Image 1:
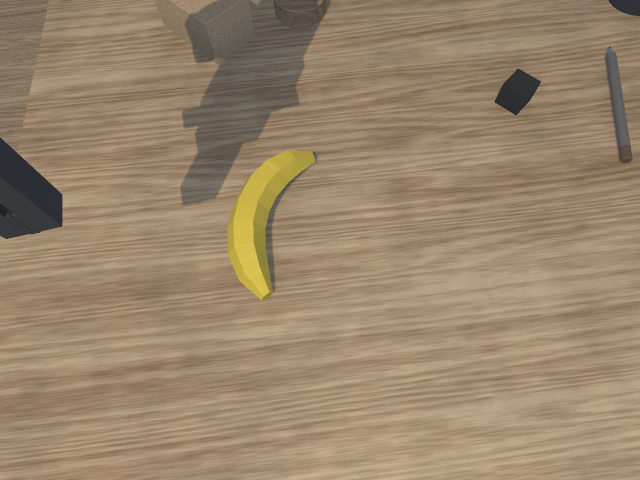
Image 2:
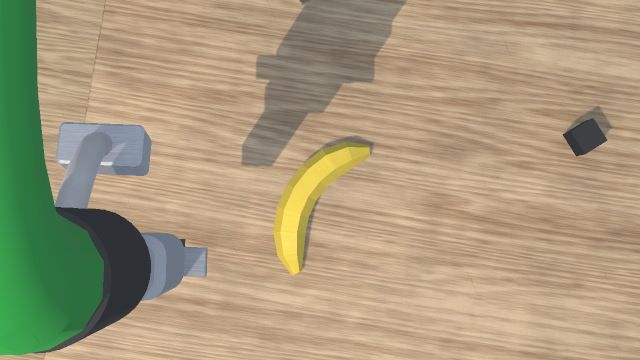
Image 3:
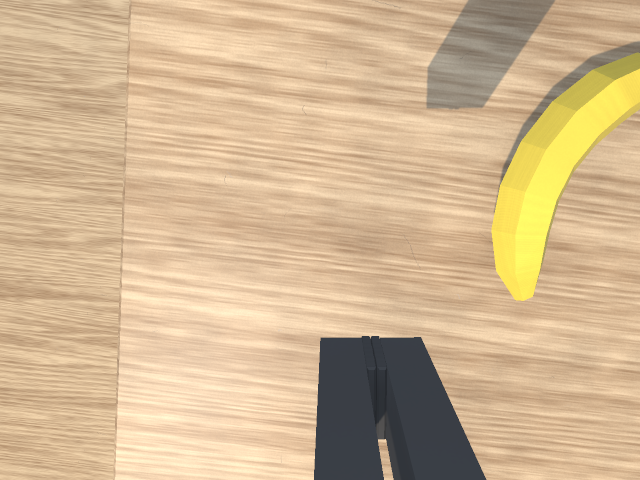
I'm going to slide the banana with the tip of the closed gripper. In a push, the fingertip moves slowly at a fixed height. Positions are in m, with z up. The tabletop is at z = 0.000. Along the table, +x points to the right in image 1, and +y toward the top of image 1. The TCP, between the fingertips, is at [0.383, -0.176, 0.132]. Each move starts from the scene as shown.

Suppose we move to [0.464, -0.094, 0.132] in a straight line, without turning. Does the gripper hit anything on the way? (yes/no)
no

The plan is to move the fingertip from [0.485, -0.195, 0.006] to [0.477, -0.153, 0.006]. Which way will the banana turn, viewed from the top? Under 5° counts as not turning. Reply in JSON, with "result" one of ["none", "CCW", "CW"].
{"result": "none"}

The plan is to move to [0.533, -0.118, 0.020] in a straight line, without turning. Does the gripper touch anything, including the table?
No.

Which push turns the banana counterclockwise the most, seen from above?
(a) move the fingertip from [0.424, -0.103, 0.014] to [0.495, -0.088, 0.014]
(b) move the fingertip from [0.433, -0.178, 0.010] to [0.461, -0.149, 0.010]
(b)
